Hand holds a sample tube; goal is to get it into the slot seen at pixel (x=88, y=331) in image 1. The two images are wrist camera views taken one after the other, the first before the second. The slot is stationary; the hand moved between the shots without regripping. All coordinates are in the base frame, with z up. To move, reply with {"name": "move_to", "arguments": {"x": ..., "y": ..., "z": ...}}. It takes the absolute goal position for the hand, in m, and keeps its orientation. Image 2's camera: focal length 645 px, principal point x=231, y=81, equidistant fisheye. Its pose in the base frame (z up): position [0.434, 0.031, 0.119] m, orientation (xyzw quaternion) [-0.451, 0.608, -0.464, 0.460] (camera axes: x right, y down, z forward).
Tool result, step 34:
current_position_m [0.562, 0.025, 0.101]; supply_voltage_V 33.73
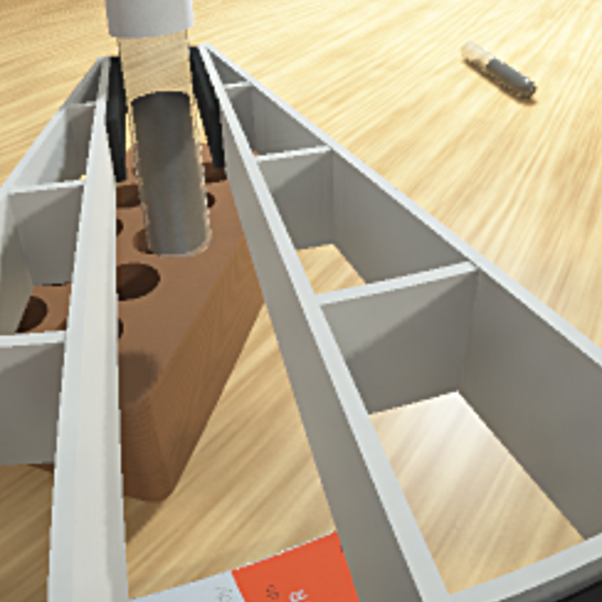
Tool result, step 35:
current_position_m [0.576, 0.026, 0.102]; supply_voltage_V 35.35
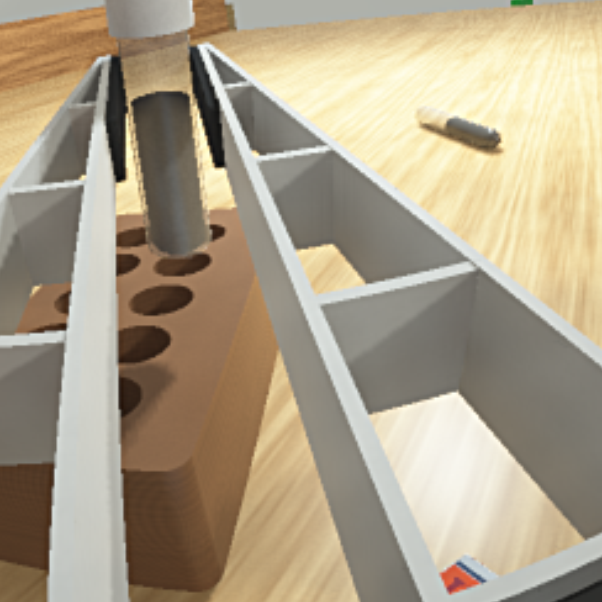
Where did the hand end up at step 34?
[0.562, 0.025, 0.101]

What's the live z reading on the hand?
0.102 m

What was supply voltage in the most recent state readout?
35.35 V
